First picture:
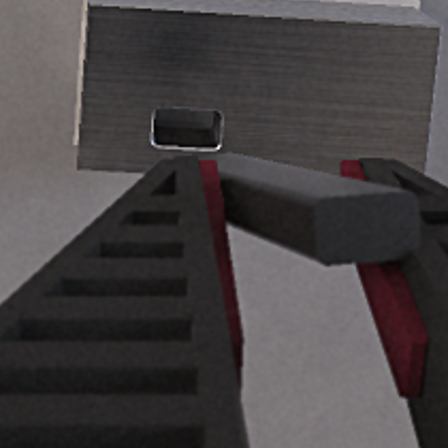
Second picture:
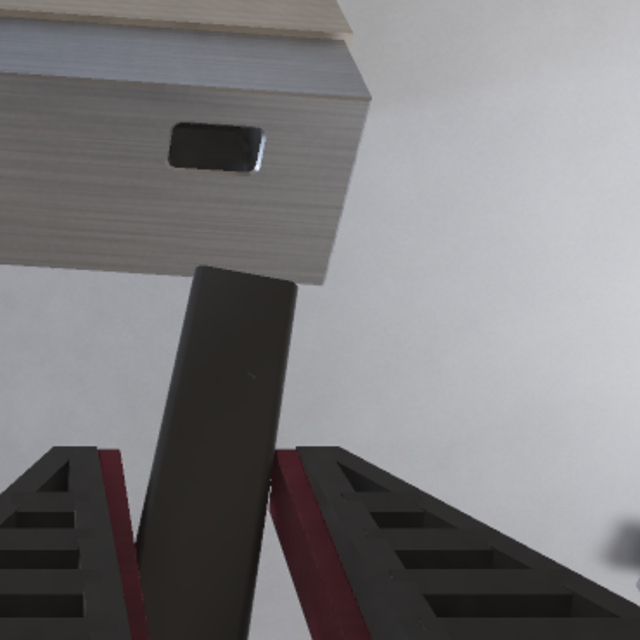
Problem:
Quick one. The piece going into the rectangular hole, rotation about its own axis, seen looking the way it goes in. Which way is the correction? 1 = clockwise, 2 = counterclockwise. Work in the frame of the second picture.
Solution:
1
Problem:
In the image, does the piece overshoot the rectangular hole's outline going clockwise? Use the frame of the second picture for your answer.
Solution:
No.
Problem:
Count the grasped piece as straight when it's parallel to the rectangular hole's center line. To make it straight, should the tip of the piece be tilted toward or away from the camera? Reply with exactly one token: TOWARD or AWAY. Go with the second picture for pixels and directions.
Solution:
AWAY
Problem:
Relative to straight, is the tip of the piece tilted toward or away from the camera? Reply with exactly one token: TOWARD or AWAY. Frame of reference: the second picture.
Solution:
TOWARD
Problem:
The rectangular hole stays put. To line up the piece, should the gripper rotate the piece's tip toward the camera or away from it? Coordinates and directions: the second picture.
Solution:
Rotate the tip 10.0° away from the camera.
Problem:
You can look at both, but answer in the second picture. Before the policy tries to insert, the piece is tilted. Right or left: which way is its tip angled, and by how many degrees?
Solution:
Right, 17.9 degrees
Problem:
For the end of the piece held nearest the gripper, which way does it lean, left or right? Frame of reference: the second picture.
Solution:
left
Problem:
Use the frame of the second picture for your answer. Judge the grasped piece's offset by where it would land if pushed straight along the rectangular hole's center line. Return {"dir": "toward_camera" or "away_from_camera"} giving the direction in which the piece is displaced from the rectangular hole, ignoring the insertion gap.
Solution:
{"dir": "away_from_camera"}
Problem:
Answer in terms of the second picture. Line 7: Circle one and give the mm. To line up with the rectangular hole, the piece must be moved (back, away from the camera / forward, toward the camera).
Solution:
Forward, toward the camera, 1.7 mm
